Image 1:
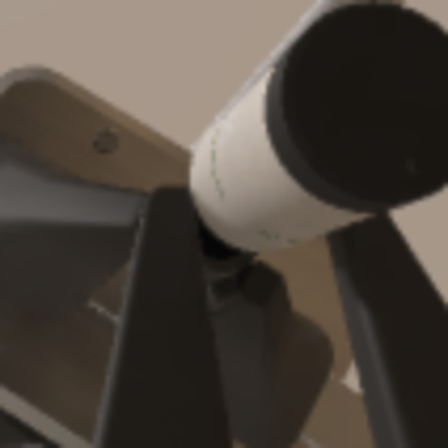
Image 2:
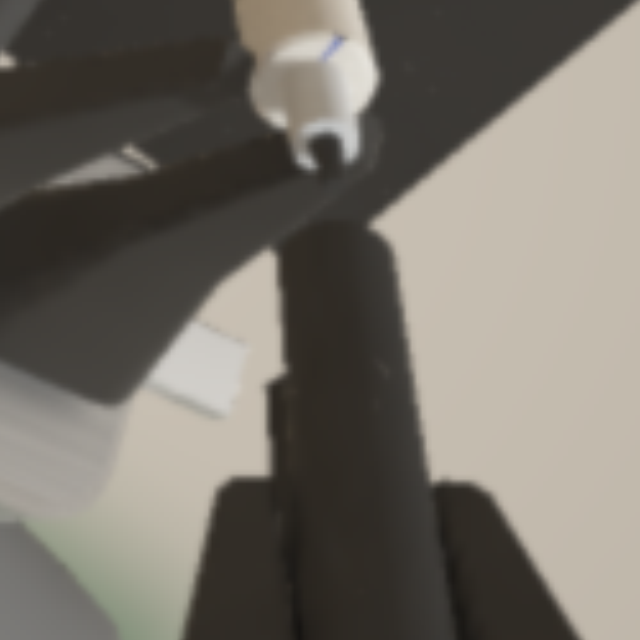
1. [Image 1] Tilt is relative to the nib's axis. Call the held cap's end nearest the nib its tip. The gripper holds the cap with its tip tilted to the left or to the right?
The tip is tilted to the left.
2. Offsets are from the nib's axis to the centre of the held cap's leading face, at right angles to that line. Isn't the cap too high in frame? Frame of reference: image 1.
No
